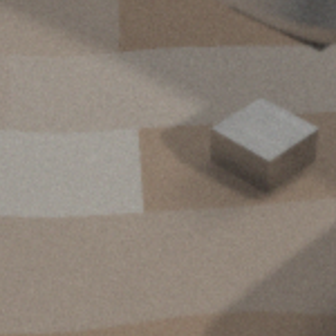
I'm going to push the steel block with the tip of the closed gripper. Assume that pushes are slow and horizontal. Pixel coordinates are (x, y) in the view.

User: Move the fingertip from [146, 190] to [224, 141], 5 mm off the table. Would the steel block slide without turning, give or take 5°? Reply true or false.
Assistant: false

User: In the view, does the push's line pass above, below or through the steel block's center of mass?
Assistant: Above it

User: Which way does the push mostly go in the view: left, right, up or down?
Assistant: right
